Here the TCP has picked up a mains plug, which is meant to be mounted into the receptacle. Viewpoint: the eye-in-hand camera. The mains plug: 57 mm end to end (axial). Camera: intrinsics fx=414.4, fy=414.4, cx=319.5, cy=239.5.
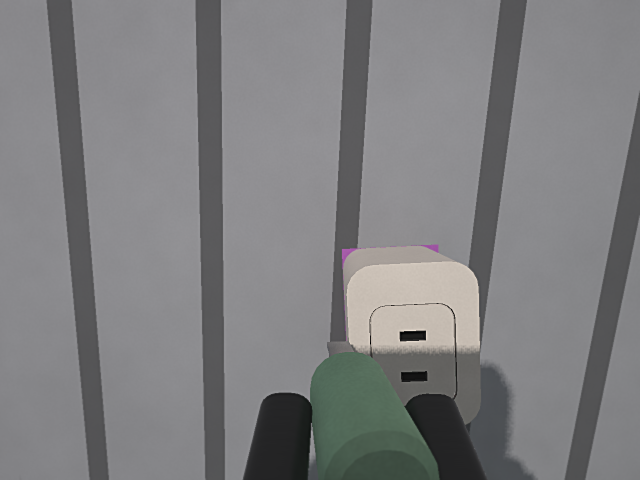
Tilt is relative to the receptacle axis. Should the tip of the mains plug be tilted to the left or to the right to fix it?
The tip should be tilted to the right.
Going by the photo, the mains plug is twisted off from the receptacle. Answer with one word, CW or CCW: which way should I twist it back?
CCW
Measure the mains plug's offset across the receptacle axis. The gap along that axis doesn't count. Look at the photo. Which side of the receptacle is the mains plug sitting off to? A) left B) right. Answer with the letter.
A
